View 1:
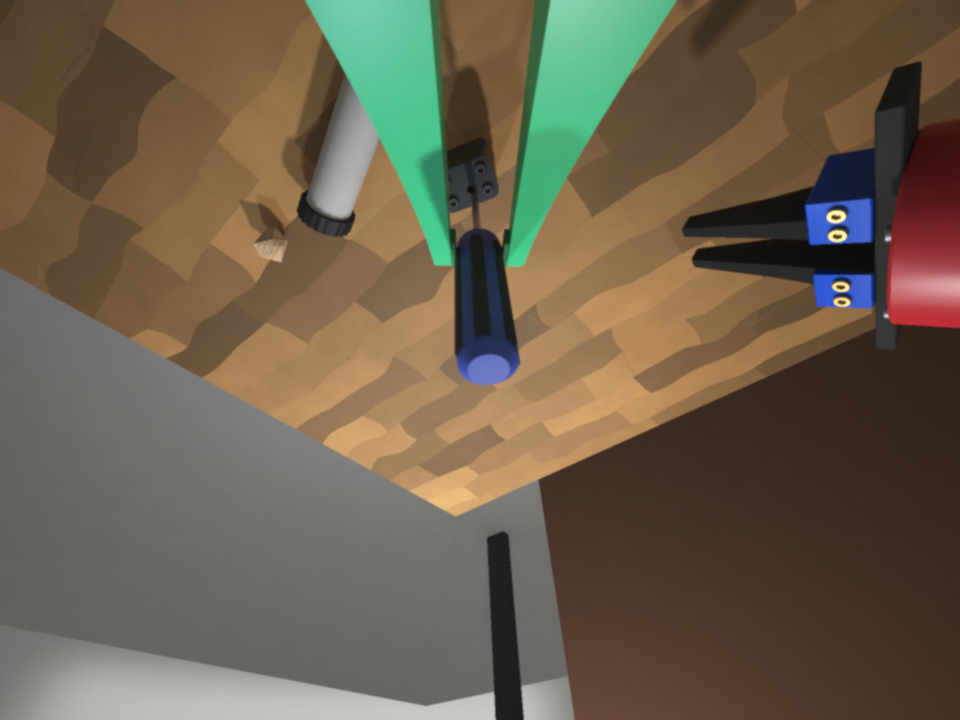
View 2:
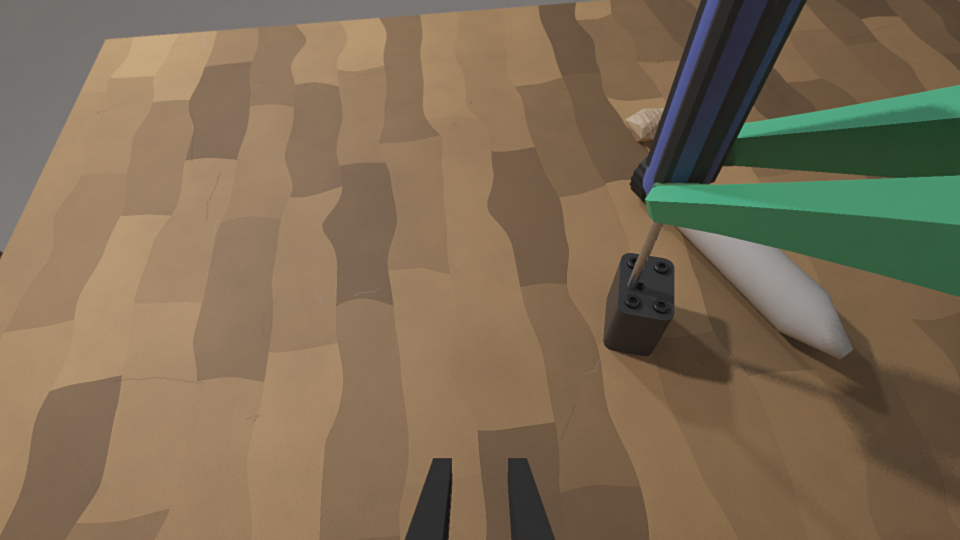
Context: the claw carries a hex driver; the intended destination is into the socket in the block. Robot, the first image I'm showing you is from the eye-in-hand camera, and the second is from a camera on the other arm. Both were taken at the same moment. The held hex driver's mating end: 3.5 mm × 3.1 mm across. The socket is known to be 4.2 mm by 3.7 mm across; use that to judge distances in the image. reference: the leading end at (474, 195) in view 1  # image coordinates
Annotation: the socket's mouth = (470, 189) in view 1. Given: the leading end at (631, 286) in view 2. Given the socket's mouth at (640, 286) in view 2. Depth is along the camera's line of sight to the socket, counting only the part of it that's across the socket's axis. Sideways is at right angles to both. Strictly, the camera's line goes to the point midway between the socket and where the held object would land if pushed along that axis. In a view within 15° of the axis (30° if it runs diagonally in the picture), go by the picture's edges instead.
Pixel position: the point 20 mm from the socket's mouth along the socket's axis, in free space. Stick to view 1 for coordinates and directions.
(471, 206)
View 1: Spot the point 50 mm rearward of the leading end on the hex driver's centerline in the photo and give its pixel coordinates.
(478, 242)
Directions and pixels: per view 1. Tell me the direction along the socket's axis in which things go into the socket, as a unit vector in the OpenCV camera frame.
[-0.02, -0.67, 0.74]
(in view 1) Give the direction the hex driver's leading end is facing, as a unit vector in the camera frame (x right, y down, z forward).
[-0.03, -0.67, 0.74]
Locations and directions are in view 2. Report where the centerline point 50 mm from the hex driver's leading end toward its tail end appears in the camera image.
(667, 199)
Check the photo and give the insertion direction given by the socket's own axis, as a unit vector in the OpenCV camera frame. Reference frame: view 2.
[0.01, 0.58, 0.82]
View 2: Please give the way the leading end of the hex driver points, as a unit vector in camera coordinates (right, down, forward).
[0.01, 0.57, 0.82]
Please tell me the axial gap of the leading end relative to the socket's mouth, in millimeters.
0.2 mm
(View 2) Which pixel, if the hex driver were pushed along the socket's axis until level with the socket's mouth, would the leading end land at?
(631, 286)
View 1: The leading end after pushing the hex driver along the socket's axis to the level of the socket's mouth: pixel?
(474, 195)
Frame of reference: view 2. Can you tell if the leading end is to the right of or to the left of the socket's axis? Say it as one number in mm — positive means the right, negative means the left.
-3.2
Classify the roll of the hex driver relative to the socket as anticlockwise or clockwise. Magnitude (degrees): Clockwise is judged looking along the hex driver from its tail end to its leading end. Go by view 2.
Can't tell exactly from this view: probably between 39 degrees clockwise and 6 degrees clockwise. A closer look or another angle would help.
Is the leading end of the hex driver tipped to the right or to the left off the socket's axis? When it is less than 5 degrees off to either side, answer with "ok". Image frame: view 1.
ok
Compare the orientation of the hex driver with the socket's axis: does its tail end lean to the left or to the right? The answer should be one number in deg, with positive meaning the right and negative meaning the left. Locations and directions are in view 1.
+1
